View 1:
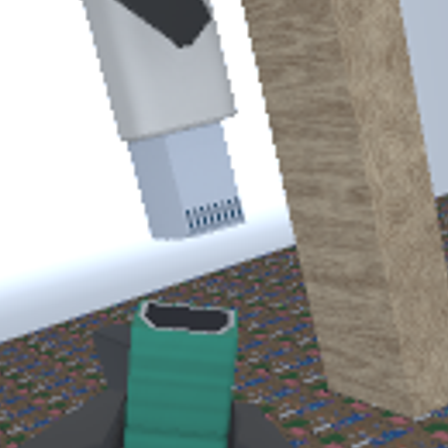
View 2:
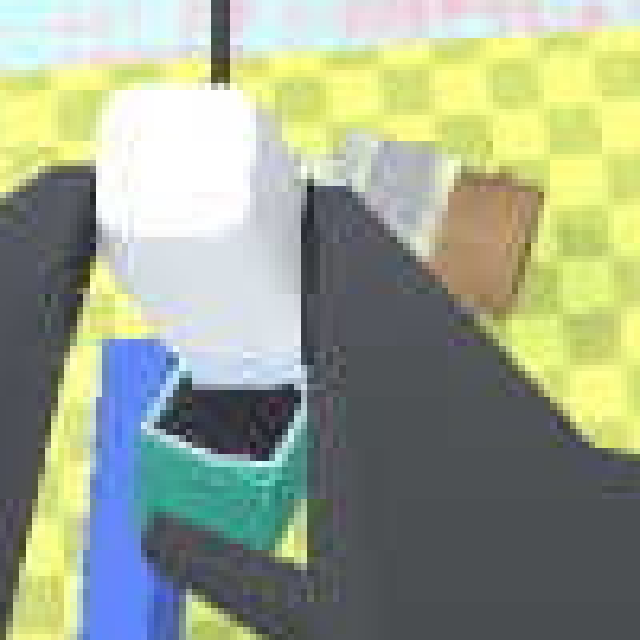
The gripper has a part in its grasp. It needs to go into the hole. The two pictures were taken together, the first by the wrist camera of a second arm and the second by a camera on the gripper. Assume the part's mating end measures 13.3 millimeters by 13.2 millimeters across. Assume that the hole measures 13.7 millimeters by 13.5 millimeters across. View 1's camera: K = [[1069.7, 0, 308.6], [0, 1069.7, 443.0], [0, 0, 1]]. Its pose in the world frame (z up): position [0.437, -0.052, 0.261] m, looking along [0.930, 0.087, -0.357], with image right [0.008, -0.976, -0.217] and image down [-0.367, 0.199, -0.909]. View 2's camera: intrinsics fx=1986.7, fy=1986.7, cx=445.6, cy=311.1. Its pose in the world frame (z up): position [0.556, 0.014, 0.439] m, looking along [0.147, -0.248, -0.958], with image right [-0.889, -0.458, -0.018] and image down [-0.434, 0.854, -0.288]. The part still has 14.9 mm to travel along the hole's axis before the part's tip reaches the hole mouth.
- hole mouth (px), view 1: (187, 318)
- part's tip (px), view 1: (203, 229)
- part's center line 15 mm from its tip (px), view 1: (179, 131)
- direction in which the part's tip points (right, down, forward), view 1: [0.22, 0.93, 0.30]
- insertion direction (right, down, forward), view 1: [-0.13, 0.92, 0.37]
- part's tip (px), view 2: (263, 329)
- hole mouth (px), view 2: (234, 405)
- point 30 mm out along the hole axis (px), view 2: (249, 248)
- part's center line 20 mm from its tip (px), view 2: (230, 267)
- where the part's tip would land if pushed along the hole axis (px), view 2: (255, 402)
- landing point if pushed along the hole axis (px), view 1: (195, 322)

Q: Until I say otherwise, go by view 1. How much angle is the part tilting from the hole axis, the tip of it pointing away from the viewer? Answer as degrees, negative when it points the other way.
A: -5.2

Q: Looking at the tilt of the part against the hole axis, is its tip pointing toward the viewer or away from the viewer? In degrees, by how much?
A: 5.2 degrees toward

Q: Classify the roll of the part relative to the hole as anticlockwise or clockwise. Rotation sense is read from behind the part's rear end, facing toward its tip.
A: anticlockwise

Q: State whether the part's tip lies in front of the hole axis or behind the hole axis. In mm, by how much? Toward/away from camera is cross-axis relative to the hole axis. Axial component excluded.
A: 2.0 mm in front

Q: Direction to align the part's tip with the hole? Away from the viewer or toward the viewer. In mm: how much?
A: 2.0 mm away

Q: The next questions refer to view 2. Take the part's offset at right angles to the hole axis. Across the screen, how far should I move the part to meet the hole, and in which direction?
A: 2.3 mm to the left

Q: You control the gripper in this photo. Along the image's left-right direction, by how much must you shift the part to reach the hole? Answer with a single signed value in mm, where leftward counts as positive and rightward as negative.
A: +2.3 mm

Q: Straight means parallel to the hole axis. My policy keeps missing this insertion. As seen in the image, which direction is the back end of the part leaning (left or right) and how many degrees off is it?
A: Left, 11.1 degrees
